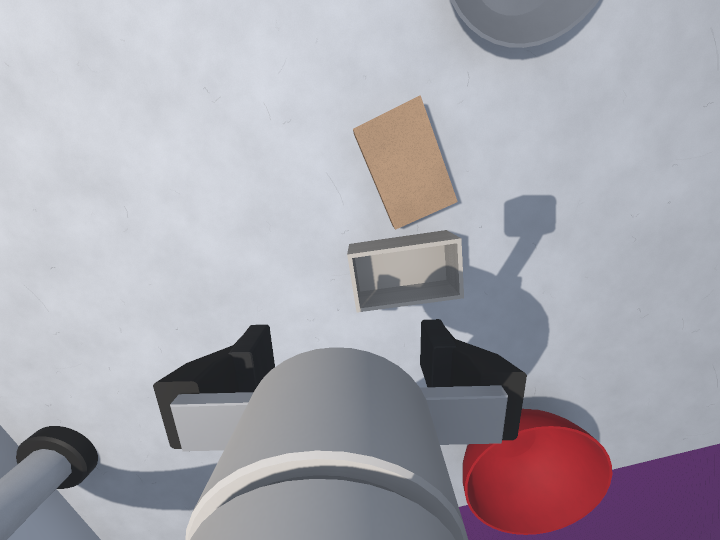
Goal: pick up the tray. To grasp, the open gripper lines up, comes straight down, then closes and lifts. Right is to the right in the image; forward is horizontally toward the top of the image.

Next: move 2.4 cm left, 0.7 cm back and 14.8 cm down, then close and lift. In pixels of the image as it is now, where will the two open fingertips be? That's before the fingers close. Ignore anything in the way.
[291, 273] and [366, 271]

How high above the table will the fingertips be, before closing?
3.3 cm

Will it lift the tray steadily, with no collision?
Yes

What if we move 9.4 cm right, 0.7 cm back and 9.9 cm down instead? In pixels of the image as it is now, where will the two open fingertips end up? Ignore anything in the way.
[419, 291] and [508, 288]

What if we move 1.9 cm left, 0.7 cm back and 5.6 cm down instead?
[269, 312] and [376, 308]

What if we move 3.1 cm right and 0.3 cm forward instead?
[333, 342] and [482, 338]

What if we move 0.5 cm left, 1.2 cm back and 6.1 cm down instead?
[292, 316] and [396, 313]
